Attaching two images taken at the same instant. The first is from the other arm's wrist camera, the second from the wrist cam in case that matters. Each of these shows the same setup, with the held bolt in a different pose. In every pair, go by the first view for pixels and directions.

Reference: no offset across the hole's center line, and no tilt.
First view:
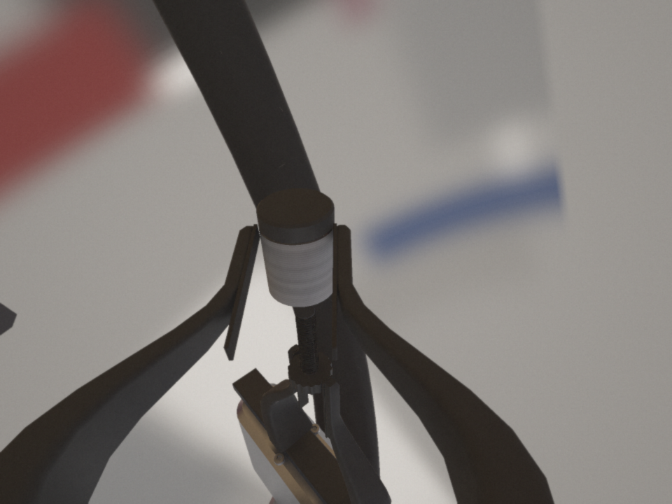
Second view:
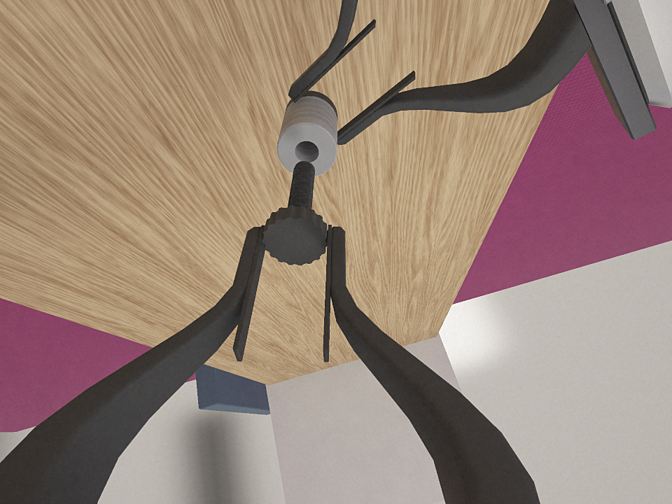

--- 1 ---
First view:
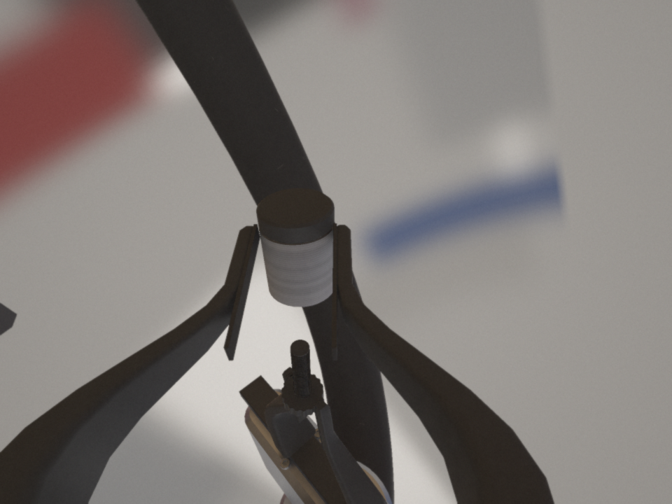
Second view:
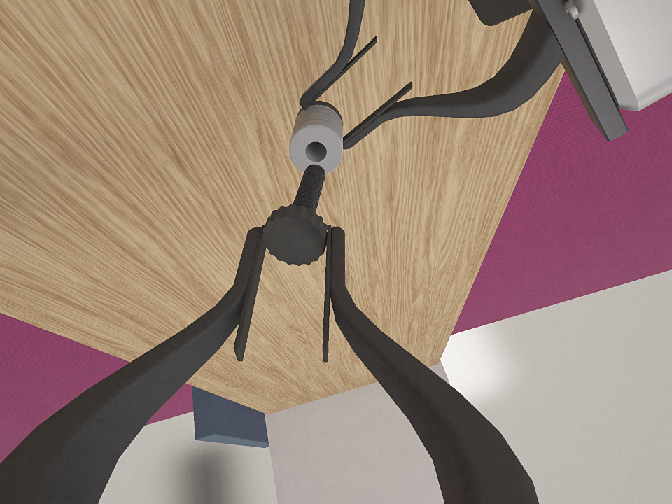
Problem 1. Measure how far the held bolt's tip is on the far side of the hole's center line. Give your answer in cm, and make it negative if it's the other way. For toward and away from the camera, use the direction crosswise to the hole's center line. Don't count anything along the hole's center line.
-0.3
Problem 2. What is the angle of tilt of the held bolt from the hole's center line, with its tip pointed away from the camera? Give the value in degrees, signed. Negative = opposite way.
-6
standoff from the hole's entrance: 2.2 cm

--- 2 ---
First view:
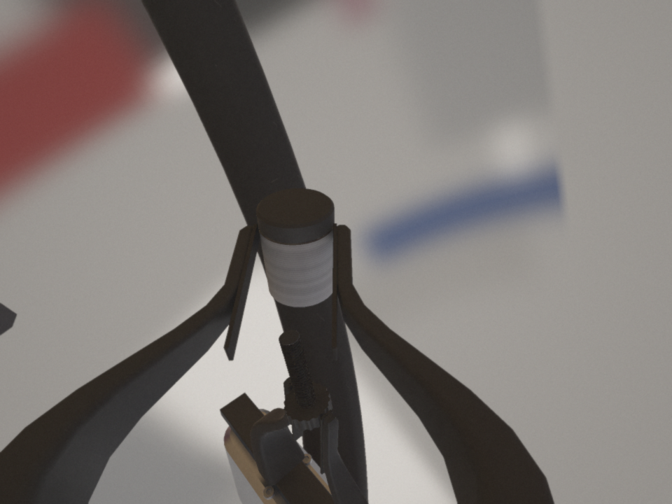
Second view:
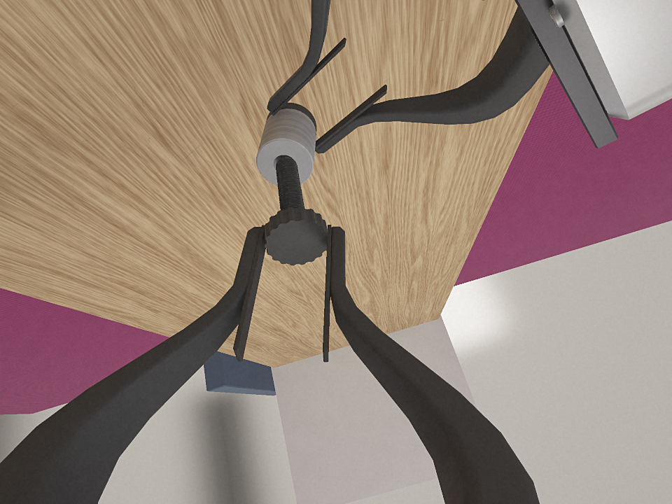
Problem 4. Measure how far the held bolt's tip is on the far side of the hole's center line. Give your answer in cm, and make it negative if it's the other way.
-0.7
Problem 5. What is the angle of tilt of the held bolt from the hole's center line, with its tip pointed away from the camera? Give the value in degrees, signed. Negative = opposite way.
8
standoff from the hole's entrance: 1.2 cm
